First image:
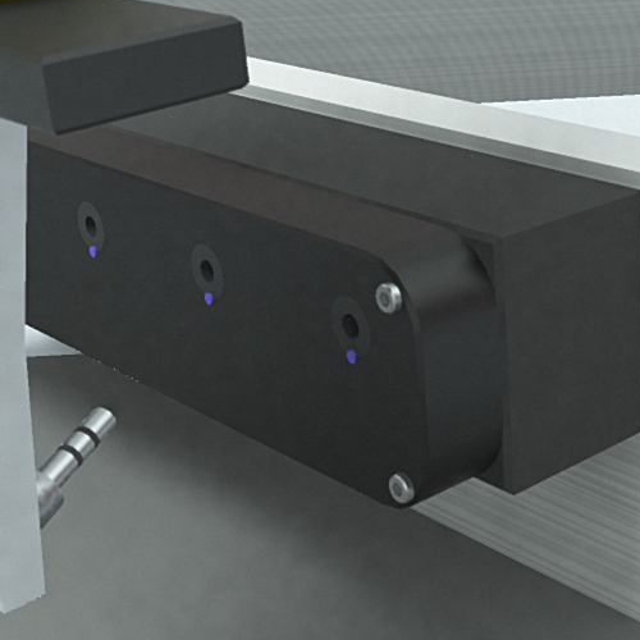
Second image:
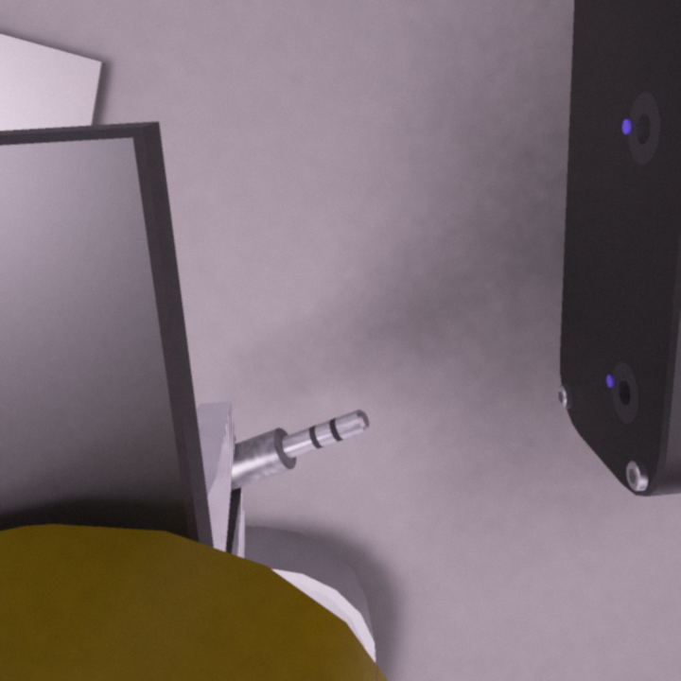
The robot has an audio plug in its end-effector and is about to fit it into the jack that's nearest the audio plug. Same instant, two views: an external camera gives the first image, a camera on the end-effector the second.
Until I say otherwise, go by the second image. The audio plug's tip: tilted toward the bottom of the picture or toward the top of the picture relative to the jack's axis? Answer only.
up
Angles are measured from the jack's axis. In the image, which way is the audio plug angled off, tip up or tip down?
Tip up
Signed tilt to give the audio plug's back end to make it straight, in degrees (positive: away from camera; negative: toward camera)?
-25°
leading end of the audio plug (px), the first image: (106, 415)
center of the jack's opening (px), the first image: (350, 326)
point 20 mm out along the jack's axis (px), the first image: (234, 367)
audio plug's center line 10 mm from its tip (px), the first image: (59, 467)
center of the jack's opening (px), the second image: (624, 392)
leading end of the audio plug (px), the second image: (365, 419)
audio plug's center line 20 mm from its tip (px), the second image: (252, 460)
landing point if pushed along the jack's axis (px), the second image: (624, 396)
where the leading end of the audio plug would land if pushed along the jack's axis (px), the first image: (353, 328)
